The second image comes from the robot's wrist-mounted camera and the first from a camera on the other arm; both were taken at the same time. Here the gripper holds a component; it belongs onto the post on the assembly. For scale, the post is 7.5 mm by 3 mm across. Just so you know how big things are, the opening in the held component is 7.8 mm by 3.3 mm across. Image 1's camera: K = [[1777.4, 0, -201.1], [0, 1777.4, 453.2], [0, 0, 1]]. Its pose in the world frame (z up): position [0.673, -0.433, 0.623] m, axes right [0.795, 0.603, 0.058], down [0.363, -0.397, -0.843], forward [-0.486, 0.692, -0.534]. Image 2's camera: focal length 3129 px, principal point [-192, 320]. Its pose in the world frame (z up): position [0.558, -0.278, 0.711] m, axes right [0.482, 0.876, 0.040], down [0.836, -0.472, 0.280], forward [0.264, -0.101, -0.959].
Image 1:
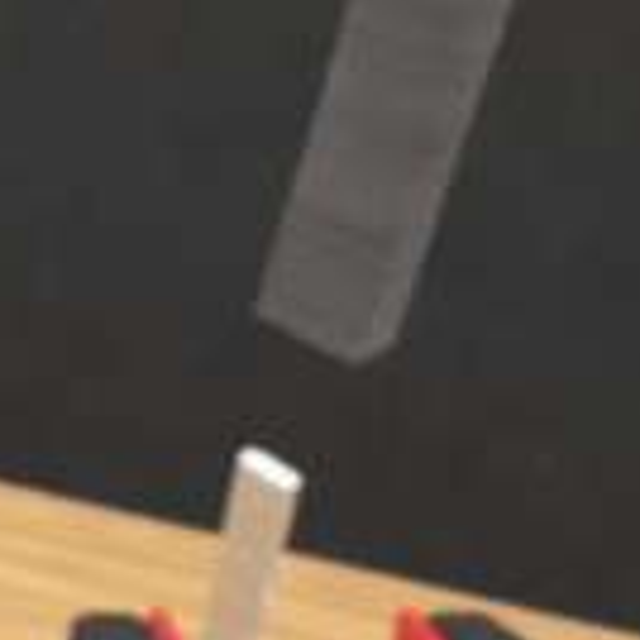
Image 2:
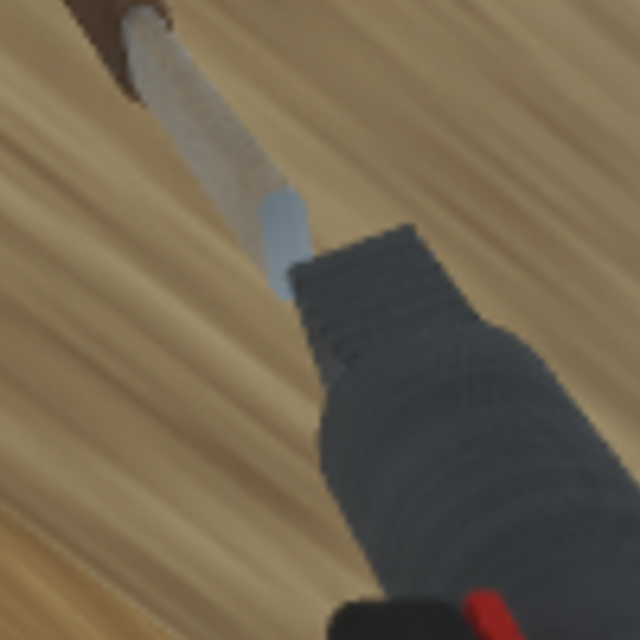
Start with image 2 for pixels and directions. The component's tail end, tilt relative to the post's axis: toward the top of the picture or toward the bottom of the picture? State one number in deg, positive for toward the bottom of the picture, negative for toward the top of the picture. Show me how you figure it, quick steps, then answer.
Leading end at [376, 336]
30 mm back along its center line: [516, 552]
If it were straight, that would be at [508, 511]
The difference has a component of 42.3 px toward the bottom of the picture
At about 19.29 px/mm, that's 42.3 / 19.29 = 2.2 mm
Its tail end leans asin(2.2 / 30) = 4° that way, so its leading end points toward the top of the picture
Answer: 4
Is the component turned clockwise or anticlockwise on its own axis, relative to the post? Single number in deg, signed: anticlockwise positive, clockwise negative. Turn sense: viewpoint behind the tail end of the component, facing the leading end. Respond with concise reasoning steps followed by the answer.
Across its leading end, its midline runs from [313, 359] to [440, 313]
Matched to the post, that would run from [310, 348] to [442, 323]
So it's rolled about 10° anticlockwise
Answer: 10
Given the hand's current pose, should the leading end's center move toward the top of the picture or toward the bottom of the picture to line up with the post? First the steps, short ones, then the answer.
Leading end at [376, 336], post at [287, 245]
Gap along the axis ≈ 17.4 mm
Pushed straight on, it lands at [318, 258]
Its miss has a component of 12.9 px toward the bottom of the picture
Scale that way ≈ 15.29 px/mm
Offset = 12.9 / 15.29 = 0.8 mm
Answer: Up
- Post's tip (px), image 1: [269, 468]
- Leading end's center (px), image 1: [323, 328]
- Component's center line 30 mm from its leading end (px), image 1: [411, 56]
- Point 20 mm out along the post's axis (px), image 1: [308, 305]
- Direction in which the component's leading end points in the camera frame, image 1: [-0.10, 0.81, 0.58]
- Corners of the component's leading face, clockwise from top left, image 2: [282, 266], [411, 219], [469, 404], [343, 449]
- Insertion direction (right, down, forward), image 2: [-0.04, -0.28, 0.96]
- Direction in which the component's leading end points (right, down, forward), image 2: [-0.06, -0.35, 0.94]
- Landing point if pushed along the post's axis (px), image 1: [288, 469]
